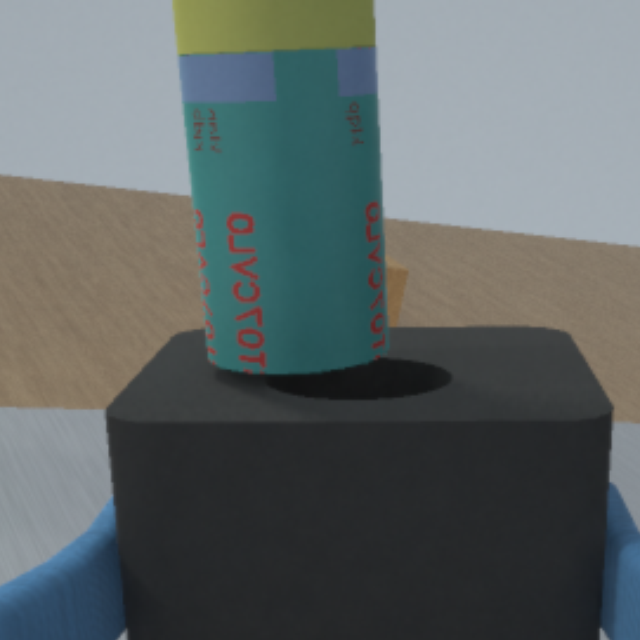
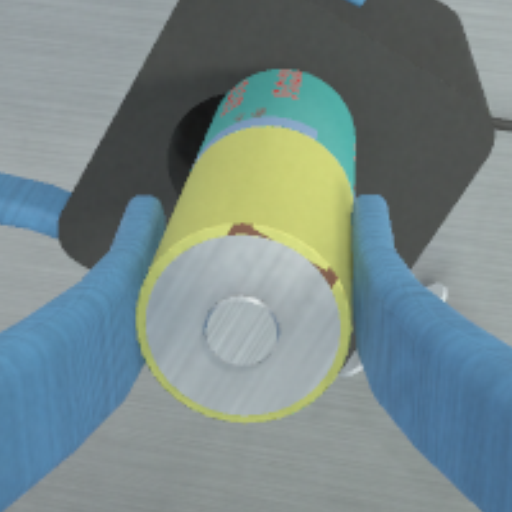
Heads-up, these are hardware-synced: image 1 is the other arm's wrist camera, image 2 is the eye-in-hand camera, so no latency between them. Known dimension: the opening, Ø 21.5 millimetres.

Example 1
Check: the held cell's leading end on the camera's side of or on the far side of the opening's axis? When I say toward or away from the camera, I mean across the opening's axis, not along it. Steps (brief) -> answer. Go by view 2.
View 2: tip at (283, 139), opening at (239, 163)
View 1: tip at (299, 354), opening at (358, 377)
Let g be the gap along the axis, d the offset away from view 2's camera, and s the offset to the right in view 2
s ≈ 5.5 mm
In view 2 it looks -4.9 mm out along the axis: 0.32 g + 0.95 d - 0.04 s = -4.9
In view 1 it looks 2.7 mm out along the axis: 0.97 g + 0.06 d + 0.22 s = 2.7
Solving: g = 1.9 mm, d = -5.6 mm
Answer: camera's side

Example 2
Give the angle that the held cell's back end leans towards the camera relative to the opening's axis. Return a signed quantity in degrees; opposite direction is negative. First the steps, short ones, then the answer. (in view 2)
If it were straight, the held cell would be seen about 18° from end-on
It's seen about 15° from end-on
Its back end leans 18 - 15 = 3° towards the camera, so its tip points away from the camera
Answer: 3
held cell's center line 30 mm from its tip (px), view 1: (279, 79)
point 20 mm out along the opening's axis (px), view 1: (355, 196)
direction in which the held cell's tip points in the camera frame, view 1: [0.04, 0.92, 0.39]
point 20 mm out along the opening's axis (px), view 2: (227, 210)
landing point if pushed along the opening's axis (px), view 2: (283, 136)
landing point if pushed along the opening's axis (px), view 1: (300, 370)
